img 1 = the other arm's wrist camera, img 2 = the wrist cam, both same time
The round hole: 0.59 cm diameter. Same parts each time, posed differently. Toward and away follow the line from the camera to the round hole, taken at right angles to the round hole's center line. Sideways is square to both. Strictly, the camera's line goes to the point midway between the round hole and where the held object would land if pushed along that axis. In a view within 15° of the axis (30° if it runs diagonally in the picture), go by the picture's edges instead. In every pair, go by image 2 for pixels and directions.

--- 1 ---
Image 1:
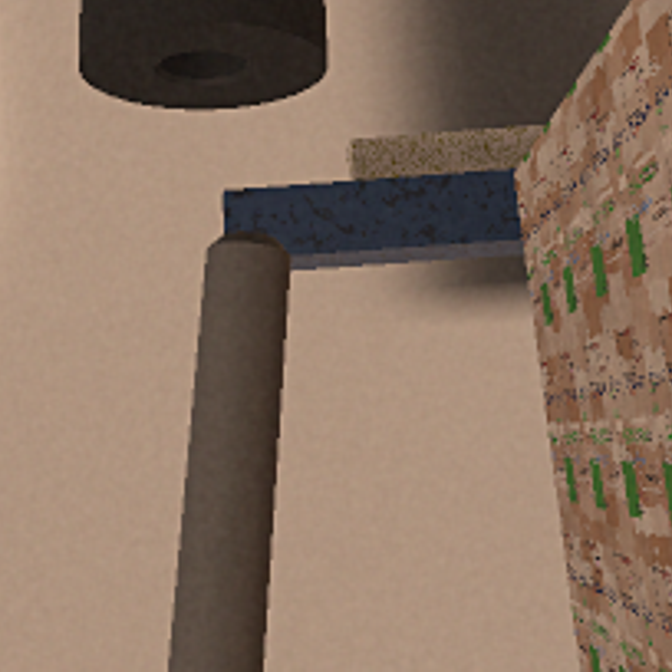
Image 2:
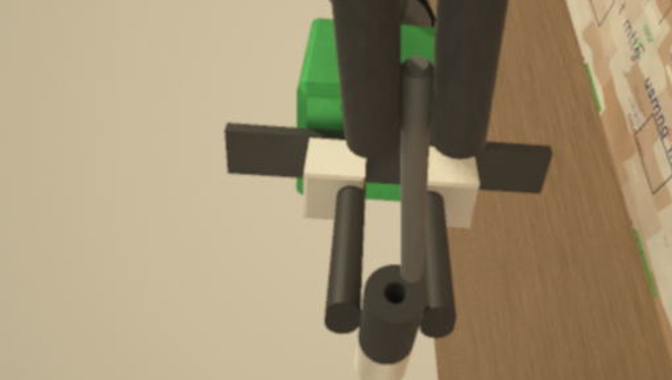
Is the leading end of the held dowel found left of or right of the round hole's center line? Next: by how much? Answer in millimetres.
right, 2.9 mm
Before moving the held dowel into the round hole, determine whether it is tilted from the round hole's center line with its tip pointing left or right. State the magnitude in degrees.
right, 6 degrees
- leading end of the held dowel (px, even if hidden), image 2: (411, 274)

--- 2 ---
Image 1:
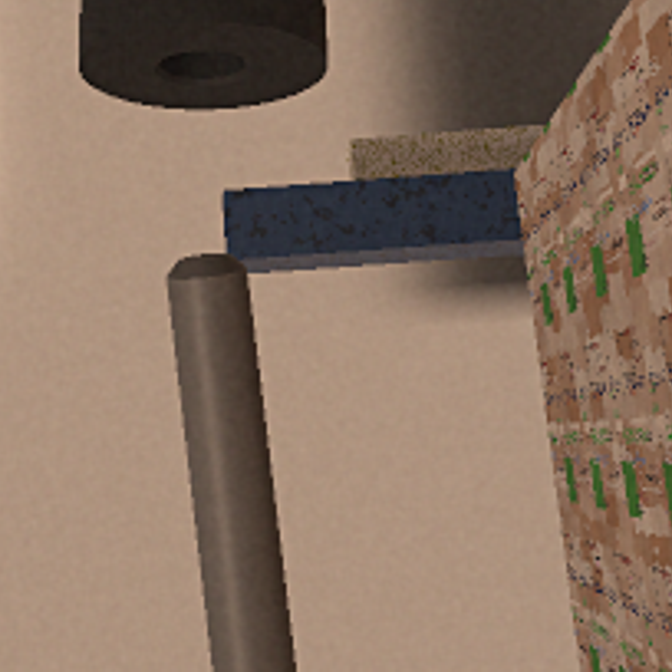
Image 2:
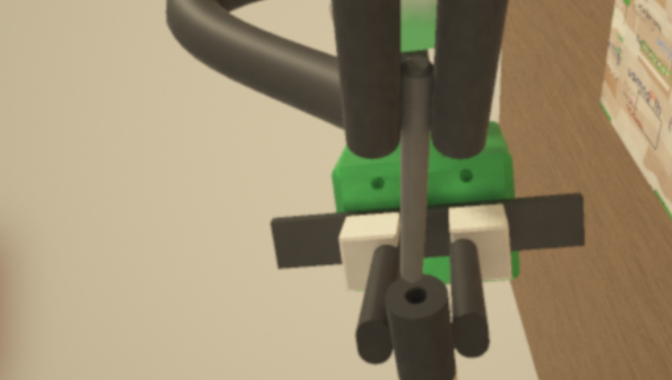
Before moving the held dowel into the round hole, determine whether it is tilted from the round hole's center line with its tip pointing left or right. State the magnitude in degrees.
left, 5 degrees
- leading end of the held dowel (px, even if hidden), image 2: (411, 274)

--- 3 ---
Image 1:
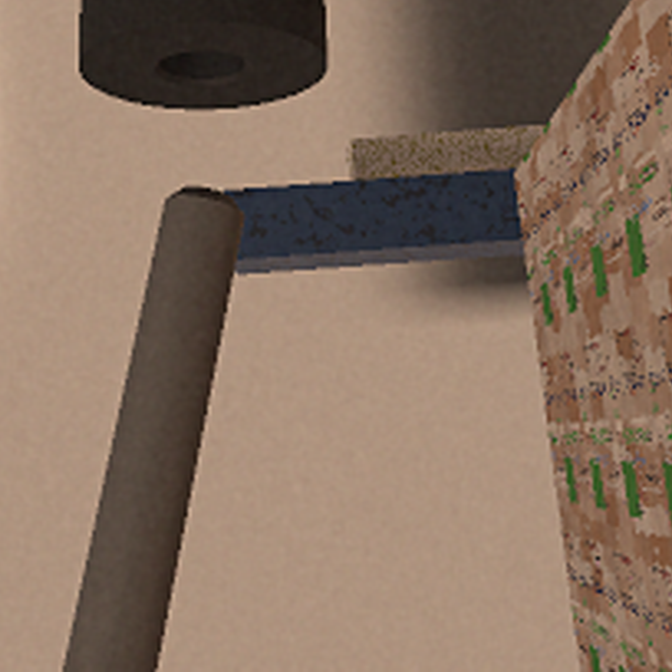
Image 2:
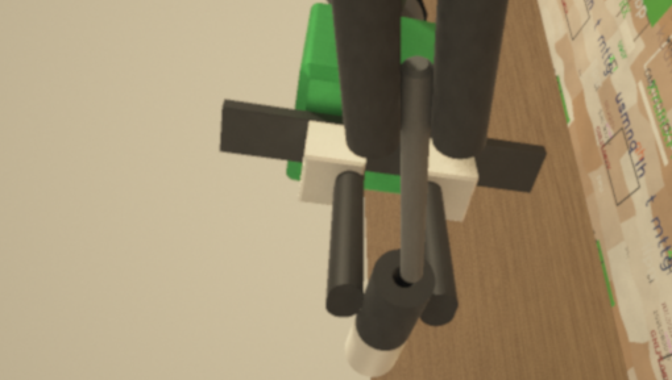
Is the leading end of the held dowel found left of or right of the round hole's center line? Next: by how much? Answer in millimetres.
right, 1.5 mm
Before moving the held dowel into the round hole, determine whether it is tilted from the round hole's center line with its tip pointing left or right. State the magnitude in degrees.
right, 11 degrees
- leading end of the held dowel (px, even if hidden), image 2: (411, 274)

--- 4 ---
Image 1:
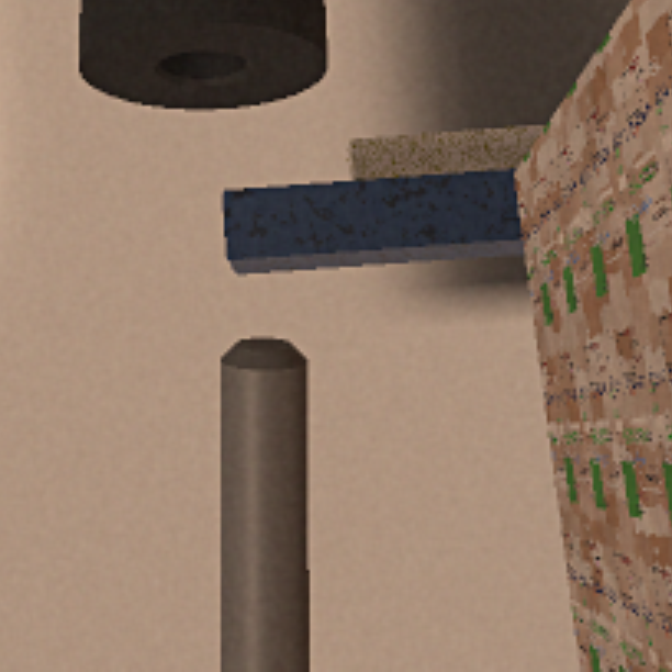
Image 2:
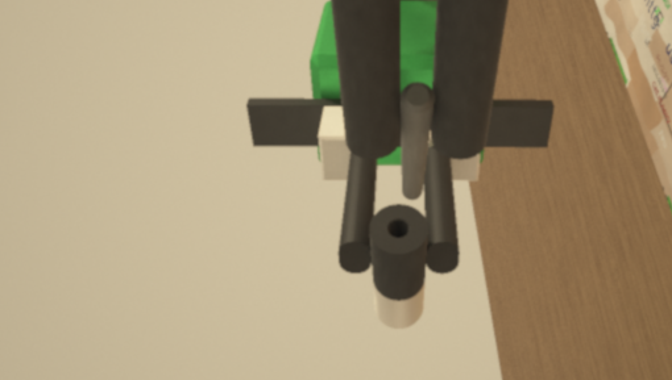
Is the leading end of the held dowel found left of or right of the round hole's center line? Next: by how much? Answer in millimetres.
right, 3.6 mm
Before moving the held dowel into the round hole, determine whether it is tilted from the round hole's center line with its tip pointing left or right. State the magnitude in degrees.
0 degrees
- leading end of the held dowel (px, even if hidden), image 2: (412, 190)

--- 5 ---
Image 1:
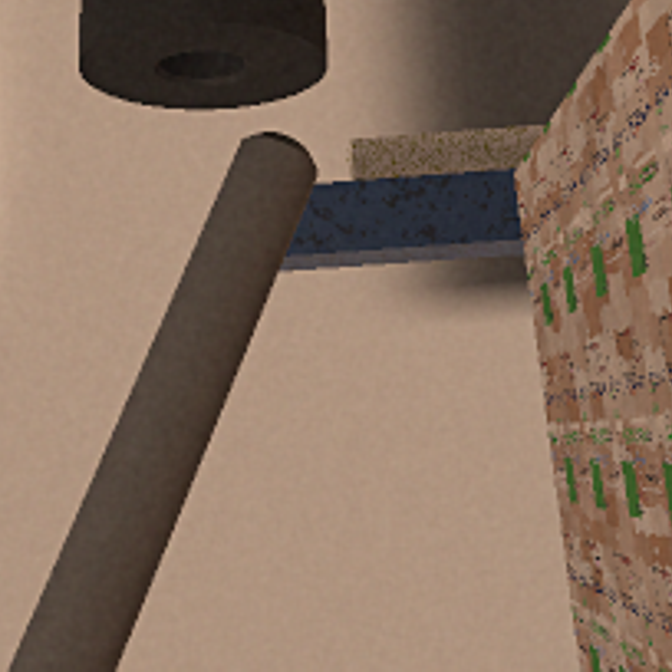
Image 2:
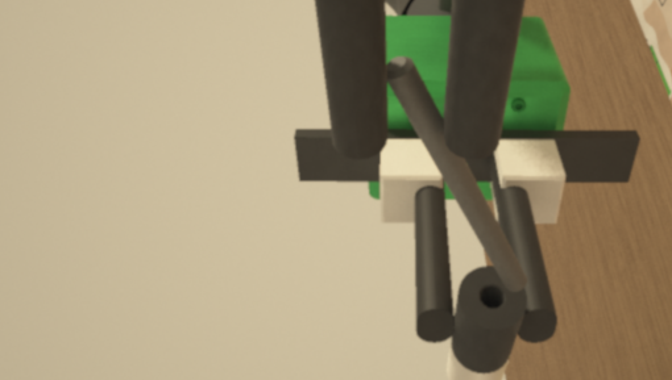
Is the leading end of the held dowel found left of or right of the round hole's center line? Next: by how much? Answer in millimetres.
right, 4.8 mm
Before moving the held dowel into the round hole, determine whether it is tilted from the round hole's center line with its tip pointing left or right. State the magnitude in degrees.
right, 24 degrees
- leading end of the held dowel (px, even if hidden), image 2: (516, 283)

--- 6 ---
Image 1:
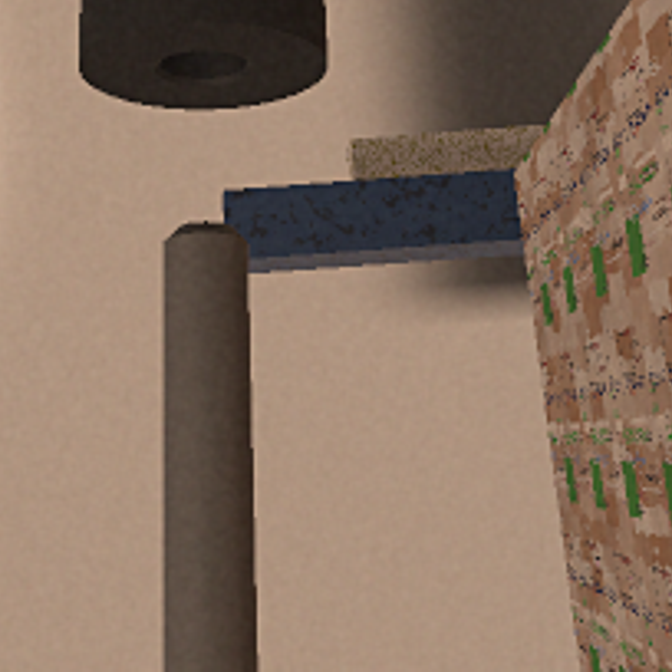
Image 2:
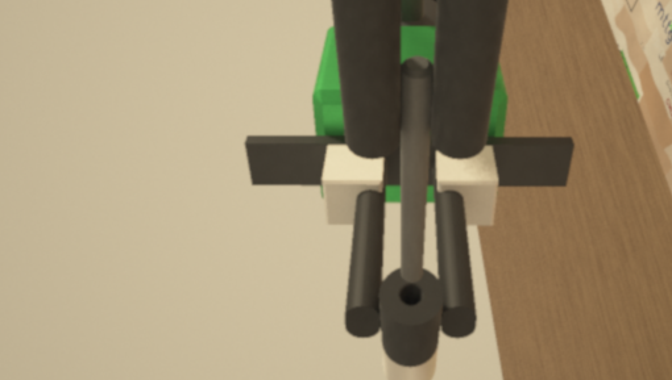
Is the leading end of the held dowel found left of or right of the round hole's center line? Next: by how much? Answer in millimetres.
0.0 mm
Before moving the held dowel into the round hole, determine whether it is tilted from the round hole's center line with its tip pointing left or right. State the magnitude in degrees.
0 degrees
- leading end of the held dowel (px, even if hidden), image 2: (411, 274)
